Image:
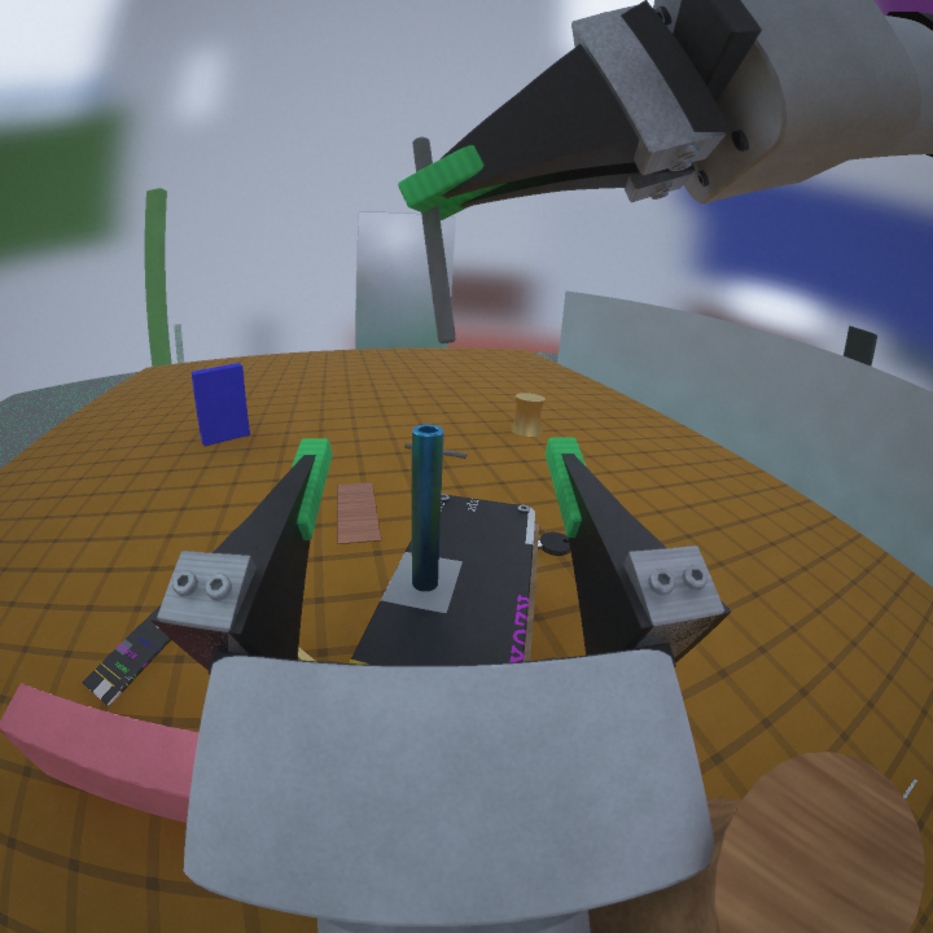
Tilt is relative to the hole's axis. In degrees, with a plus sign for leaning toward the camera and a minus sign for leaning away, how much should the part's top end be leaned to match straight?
+9°
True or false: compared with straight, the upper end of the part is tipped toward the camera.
False
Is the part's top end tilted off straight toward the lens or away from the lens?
Away from the lens, 9 degrees.
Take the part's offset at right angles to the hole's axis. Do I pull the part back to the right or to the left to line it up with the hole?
left
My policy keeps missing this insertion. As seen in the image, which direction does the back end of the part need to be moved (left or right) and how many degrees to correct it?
Right, 10 degrees
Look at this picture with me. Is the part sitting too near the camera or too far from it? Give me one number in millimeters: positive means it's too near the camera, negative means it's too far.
+1.8 mm
